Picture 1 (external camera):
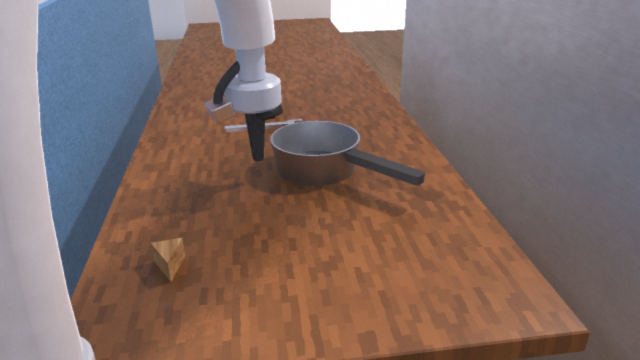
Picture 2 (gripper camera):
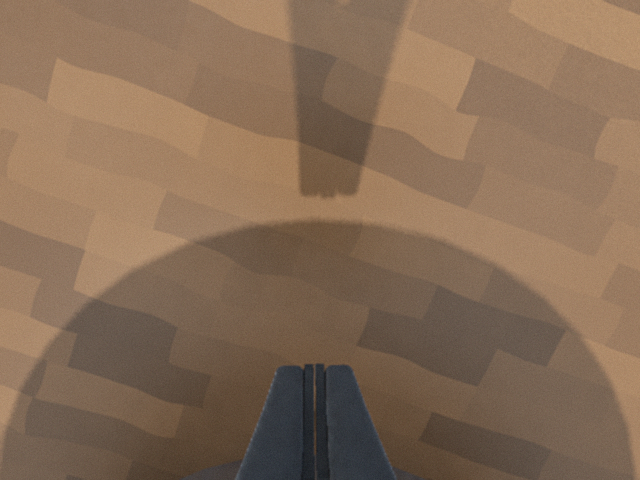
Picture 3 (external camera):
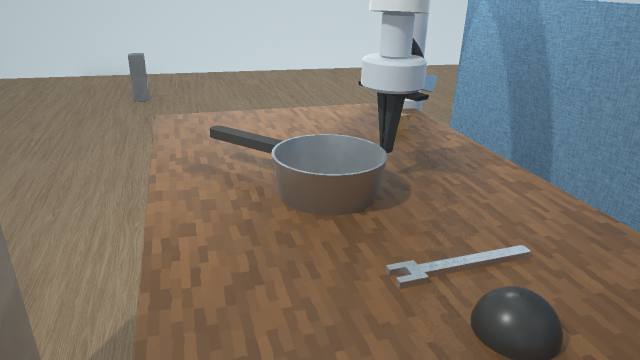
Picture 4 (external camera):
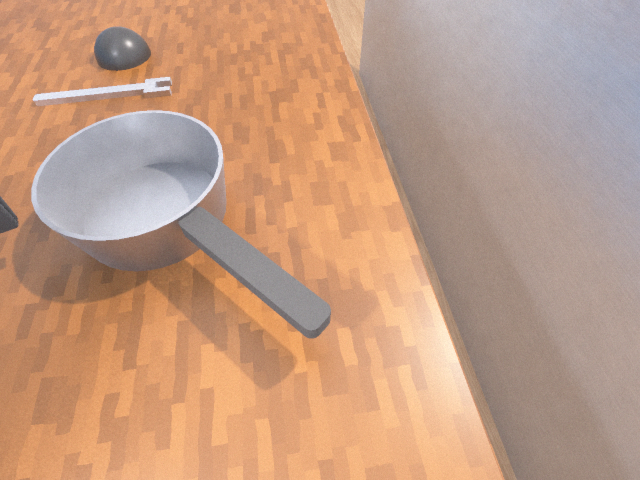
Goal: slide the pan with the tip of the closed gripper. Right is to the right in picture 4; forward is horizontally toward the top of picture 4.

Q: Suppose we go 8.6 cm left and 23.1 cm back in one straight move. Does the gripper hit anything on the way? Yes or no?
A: No
